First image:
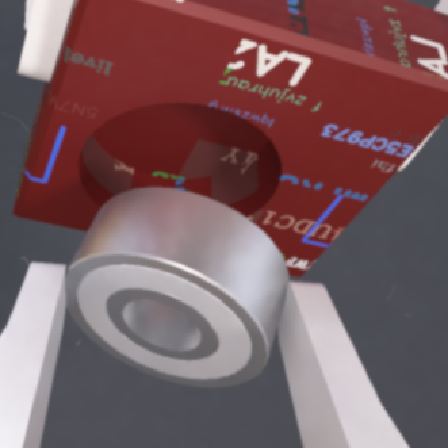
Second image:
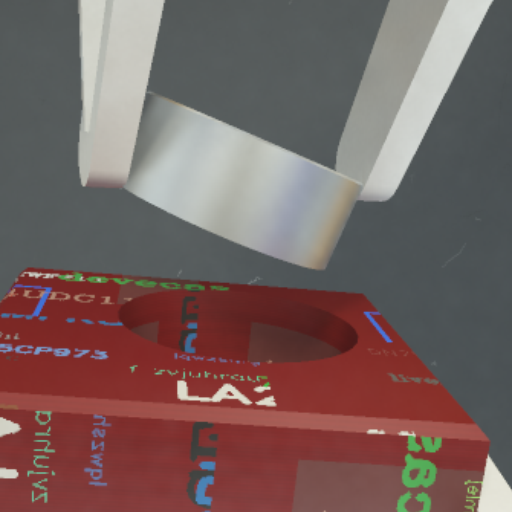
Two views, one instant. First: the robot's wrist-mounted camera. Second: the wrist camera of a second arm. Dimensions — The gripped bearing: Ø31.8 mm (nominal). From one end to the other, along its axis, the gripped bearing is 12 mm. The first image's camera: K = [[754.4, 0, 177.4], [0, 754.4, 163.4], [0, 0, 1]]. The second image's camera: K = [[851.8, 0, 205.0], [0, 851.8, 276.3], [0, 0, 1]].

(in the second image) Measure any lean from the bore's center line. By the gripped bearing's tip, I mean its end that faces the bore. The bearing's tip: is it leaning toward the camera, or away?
toward
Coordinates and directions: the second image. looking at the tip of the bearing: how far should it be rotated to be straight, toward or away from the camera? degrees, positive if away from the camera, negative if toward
+4°
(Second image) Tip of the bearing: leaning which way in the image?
Left
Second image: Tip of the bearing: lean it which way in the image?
Right
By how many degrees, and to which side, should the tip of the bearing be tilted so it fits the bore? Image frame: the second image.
18° to the right
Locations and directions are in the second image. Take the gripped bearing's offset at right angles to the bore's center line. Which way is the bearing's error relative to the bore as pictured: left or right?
Left
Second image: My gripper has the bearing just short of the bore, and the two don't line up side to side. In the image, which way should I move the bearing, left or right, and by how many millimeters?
Right, 3.9 mm
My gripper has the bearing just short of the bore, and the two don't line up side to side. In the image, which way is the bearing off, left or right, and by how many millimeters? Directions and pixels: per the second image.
Left, 3.9 mm
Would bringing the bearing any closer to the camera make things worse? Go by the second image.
No
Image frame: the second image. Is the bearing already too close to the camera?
No
